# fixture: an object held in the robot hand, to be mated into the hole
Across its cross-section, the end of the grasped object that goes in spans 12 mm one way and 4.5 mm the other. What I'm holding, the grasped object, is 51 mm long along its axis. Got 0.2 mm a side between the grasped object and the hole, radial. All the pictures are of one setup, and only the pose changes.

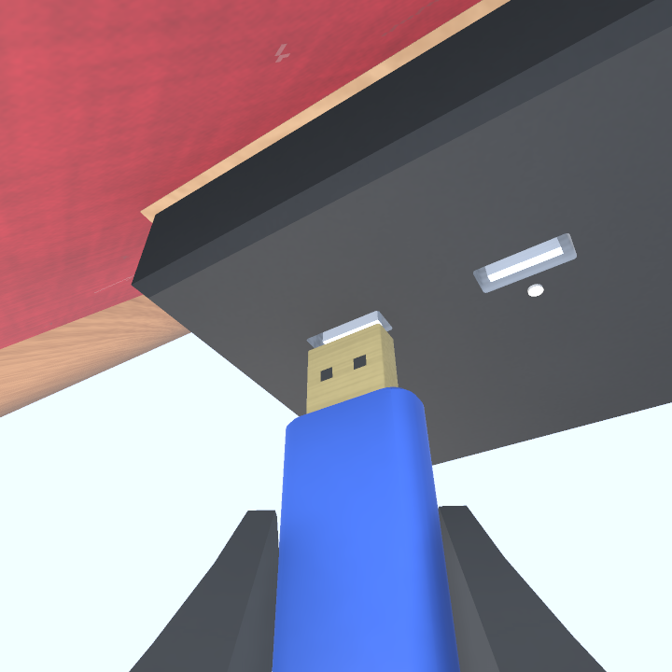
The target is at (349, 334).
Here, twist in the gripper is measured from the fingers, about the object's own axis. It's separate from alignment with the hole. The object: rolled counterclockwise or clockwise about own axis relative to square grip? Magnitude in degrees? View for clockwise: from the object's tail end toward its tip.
counterclockwise, 29°
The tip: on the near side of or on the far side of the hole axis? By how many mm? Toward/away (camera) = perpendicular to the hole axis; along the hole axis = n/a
near side, 0.1 mm
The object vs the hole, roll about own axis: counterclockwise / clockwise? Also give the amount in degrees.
0°
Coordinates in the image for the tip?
(350, 344)
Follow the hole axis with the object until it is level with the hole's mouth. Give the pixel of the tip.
(349, 333)
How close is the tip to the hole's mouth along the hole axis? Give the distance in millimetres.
2.1 mm

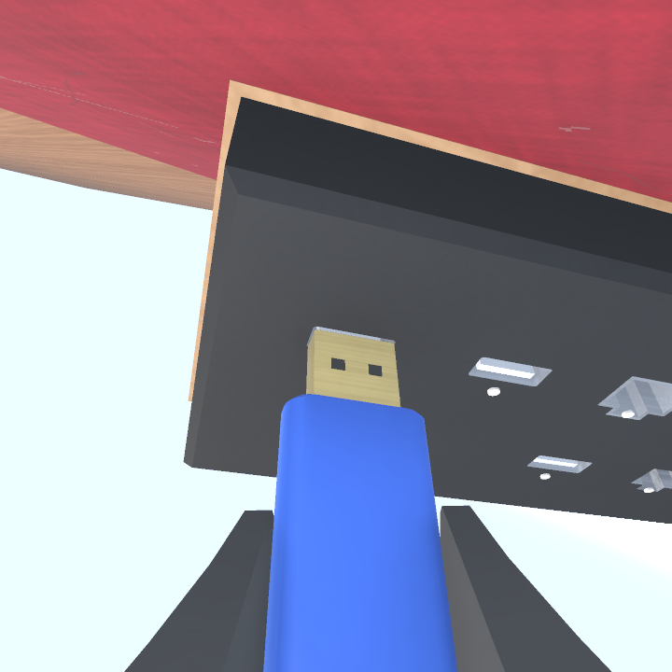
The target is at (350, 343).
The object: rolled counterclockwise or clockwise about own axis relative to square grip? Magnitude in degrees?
clockwise, 18°
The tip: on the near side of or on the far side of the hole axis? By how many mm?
0.0 mm
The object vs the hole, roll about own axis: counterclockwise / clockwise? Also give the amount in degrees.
0°
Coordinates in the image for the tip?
(350, 344)
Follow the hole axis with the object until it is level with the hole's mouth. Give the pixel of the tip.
(350, 343)
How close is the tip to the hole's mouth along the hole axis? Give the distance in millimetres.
0.2 mm

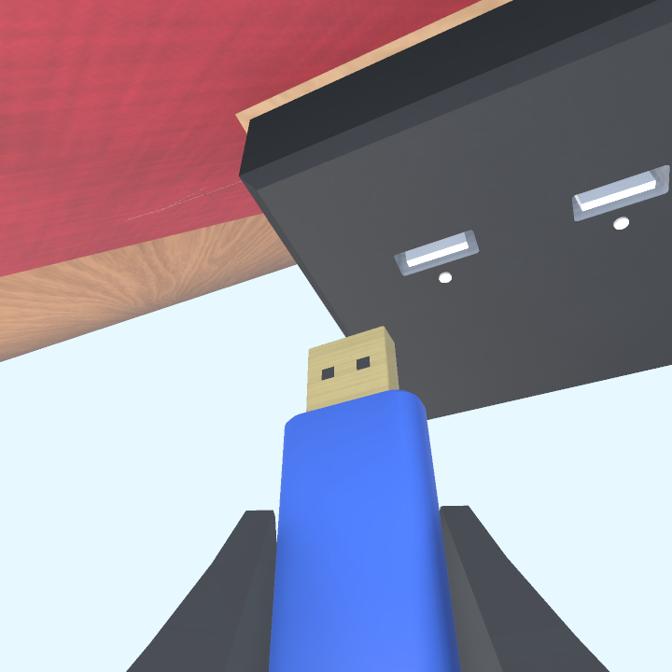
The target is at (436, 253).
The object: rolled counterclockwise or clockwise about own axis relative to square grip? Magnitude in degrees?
counterclockwise, 23°
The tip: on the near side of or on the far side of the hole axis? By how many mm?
far side, 3.8 mm
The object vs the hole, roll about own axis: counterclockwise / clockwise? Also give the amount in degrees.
counterclockwise, 2°
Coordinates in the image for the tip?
(351, 345)
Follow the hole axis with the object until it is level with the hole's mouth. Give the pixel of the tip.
(349, 283)
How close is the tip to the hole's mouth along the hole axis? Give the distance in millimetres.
13.1 mm

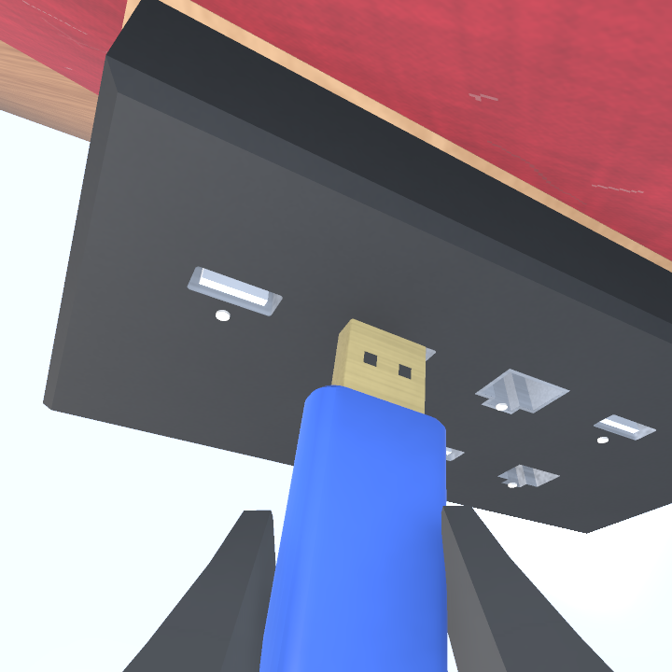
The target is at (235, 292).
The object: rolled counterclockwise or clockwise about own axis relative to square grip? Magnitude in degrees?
clockwise, 27°
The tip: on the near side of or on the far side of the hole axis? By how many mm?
far side, 5.0 mm
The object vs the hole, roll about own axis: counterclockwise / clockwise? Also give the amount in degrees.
counterclockwise, 3°
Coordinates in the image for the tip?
(382, 339)
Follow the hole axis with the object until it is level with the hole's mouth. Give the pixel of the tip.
(381, 323)
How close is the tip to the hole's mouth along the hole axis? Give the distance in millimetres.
3.0 mm

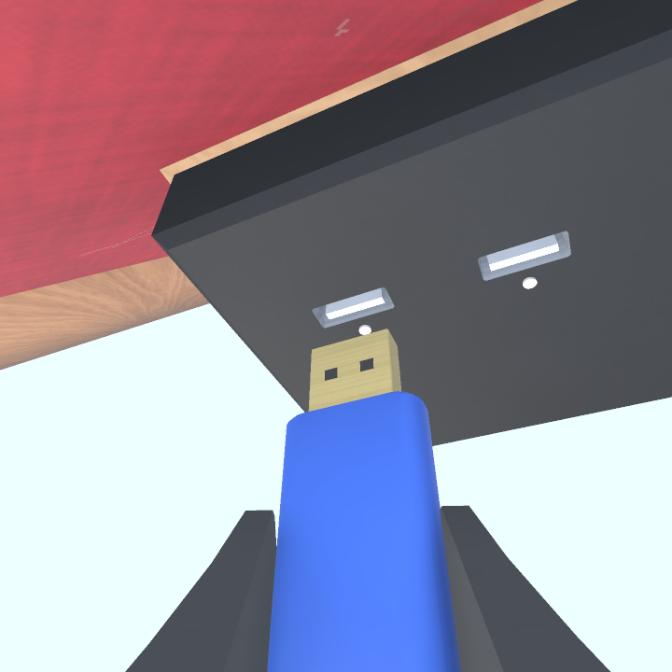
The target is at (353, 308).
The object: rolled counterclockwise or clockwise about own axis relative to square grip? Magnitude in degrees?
counterclockwise, 21°
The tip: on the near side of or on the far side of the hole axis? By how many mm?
far side, 0.1 mm
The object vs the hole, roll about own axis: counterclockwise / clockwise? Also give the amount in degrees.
0°
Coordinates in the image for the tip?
(354, 347)
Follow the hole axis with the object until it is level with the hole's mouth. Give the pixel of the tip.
(353, 309)
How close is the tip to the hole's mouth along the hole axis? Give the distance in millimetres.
7.9 mm
